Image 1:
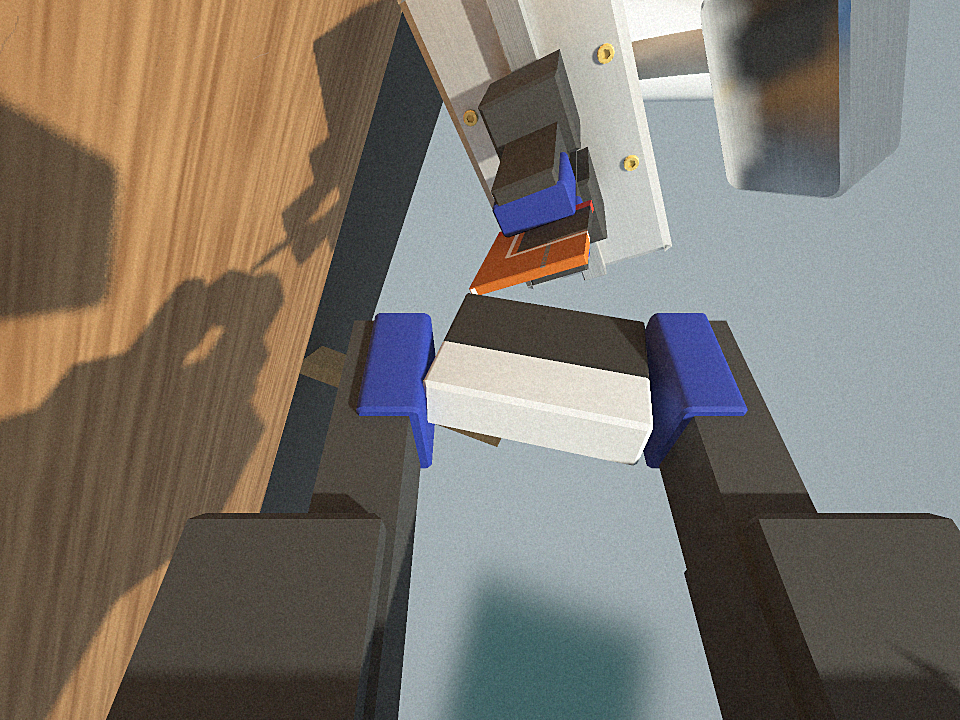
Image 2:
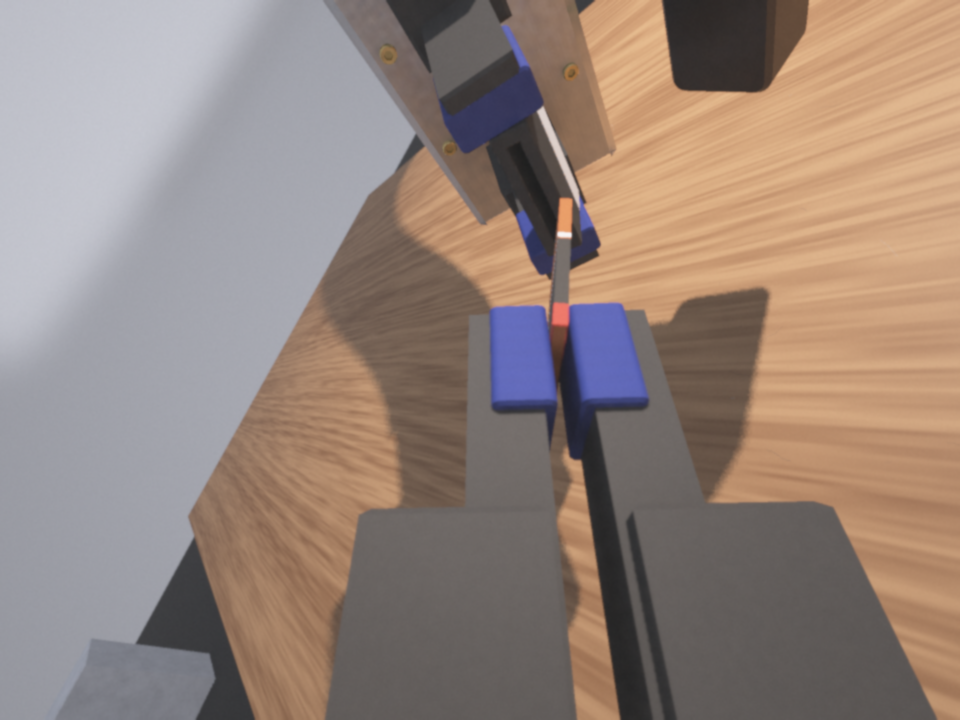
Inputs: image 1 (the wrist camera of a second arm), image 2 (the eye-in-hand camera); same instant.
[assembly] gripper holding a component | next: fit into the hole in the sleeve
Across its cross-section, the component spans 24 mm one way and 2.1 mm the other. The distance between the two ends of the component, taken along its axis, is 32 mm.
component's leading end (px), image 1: [525, 277]
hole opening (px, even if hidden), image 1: [549, 325]
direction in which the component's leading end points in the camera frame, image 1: [-0.23, 0.59, -0.78]
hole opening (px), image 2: [539, 198]
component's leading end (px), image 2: [559, 252]
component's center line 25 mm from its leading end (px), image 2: [554, 345]
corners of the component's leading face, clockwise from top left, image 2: [560, 197], [572, 198], [559, 296], [549, 296]
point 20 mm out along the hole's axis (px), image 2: [536, 256]
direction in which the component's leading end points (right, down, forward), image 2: [0.14, -0.77, 0.62]
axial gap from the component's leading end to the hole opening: 12.0 mm
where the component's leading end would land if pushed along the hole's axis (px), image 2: [559, 219]
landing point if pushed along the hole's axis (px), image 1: [514, 310]

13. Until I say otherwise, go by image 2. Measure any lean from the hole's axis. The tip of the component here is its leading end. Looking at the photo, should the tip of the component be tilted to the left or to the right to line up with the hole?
To the left.

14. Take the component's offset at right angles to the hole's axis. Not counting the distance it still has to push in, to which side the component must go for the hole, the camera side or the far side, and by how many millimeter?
To the camera side, 5.1 mm.

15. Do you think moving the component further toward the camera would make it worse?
No

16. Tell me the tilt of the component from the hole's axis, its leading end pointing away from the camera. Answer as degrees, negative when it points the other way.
-1

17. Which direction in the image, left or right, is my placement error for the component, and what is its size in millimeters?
Right, 4.3 mm

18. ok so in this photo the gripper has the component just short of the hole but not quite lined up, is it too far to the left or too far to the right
too far to the right

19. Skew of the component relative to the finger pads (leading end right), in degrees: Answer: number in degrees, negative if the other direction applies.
8

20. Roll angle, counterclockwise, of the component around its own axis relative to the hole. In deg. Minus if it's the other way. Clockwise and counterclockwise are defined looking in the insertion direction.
-27

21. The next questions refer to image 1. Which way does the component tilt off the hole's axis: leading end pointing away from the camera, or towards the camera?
towards

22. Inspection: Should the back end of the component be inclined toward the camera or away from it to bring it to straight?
The back end should be inclined 2° toward the camera.

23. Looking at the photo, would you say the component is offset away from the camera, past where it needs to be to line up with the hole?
No

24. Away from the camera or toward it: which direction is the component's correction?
Away from the camera.
